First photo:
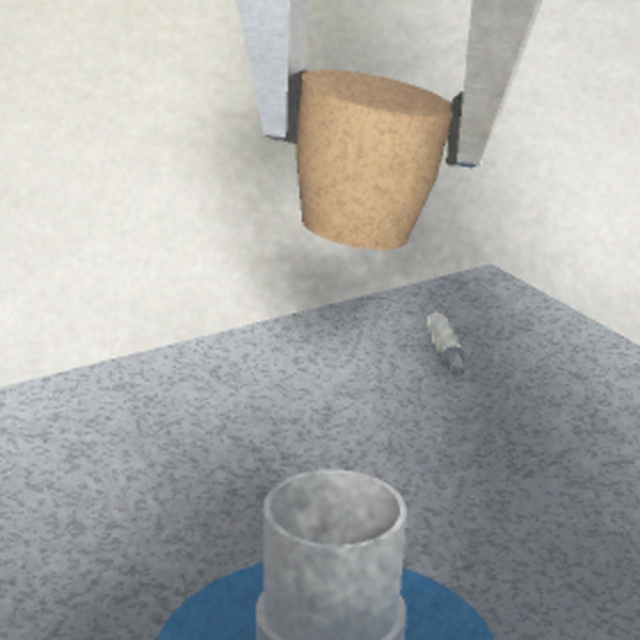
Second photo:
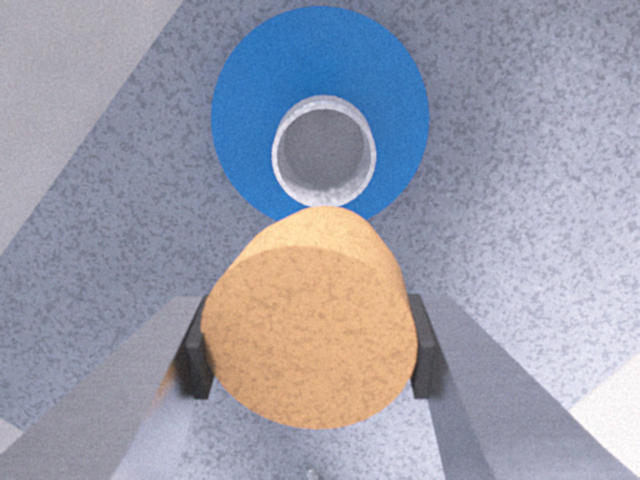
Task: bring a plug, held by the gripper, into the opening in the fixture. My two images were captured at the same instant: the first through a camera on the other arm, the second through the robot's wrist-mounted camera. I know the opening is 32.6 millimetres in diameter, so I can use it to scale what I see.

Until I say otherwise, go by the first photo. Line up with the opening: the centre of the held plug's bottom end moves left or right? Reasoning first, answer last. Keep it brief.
Leading end at (354, 230), opening at (335, 507)
Gap along the axis ≈ 69.4 mm
Pushed straight in, it lands at (344, 482)
Its miss has a component of 7.9 px right
Scale that way ≈ 3.92 px/mm
Offset = 7.9 / 3.92 = 2.0 mm
Answer: Left
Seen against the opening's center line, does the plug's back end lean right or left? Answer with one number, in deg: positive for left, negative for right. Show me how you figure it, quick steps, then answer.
Leading end at (354, 230)
30 mm back along its center line: (377, 100)
If it were straight, that would be at (360, 100)
The difference has a component of 17.4 px right
At about 4.58 px/mm, that's 17.4 / 4.58 = 3.8 mm
Its back end leans asin(3.8 / 30) = 7° that way, so its leading end points left
Answer: -7
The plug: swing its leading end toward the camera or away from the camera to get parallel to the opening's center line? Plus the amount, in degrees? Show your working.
If it were straight, the plug would be seen about 68° from end-on
It's seen about 72° from end-on
Its back end leans 72 - 68 = 4° away from the camera, so its leading end points toward the camera
Answer: Away, 4°
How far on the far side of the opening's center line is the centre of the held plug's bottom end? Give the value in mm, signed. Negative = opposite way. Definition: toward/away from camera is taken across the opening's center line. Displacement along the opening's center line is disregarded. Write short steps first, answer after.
Leading end at (354, 230), opening at (335, 507)
Gap along the axis ≈ 69.4 mm
Pushed straight in, it lands at (344, 482)
Its miss has a component of 25.7 px away from the camera
Scale that way ≈ 2.13 px/mm
Offset = 25.7 / 2.13 = 12.1 mm
Answer: 12.1
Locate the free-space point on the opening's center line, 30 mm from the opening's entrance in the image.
(339, 403)
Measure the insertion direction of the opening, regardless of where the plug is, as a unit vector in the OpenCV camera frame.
[-0.10, 0.83, 0.55]
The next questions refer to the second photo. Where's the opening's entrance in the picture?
(323, 157)
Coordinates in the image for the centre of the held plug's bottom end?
(327, 259)
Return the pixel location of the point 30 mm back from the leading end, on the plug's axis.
(308, 338)
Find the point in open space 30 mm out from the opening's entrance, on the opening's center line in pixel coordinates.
(324, 172)
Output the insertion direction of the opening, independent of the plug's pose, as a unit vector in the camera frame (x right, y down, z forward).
[0.01, -0.30, 0.95]
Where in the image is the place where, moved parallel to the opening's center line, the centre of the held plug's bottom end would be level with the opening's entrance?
(325, 192)
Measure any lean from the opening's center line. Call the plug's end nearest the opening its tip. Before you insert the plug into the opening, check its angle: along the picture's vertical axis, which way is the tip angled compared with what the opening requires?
Up
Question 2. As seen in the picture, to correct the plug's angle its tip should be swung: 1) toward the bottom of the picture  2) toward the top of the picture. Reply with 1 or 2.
1
